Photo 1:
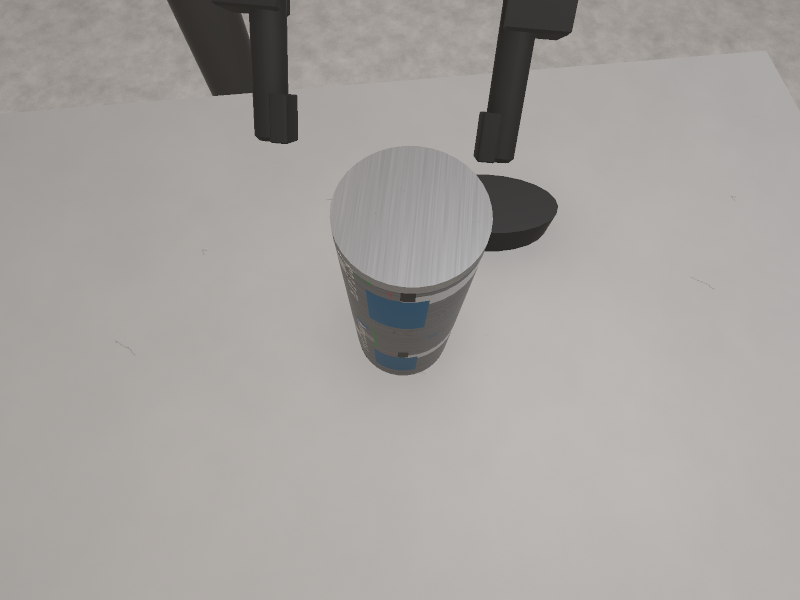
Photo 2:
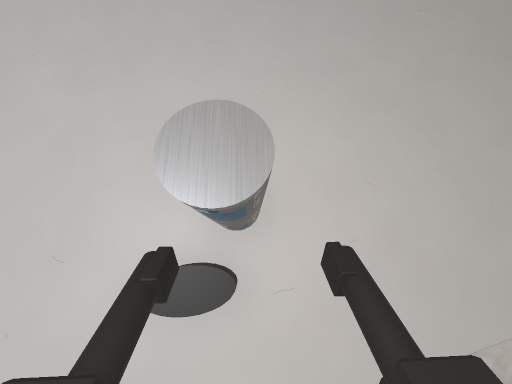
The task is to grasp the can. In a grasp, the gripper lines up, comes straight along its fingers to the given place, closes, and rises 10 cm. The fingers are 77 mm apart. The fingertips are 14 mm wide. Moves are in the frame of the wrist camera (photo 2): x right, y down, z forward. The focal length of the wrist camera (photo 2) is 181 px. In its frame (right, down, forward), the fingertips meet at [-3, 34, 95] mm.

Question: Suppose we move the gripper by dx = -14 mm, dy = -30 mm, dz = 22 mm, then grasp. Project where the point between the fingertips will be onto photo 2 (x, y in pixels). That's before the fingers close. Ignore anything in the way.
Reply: [230, 197]

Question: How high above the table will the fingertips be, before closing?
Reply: 92 mm

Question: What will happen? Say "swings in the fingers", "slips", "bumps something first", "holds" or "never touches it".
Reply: holds

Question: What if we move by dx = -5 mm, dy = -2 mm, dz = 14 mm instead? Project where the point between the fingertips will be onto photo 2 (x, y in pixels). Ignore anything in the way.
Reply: [243, 244]

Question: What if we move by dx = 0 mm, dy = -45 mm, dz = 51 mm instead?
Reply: [252, 177]

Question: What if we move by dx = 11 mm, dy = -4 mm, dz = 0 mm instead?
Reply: [271, 247]

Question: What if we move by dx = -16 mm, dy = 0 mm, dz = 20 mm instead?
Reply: [226, 244]
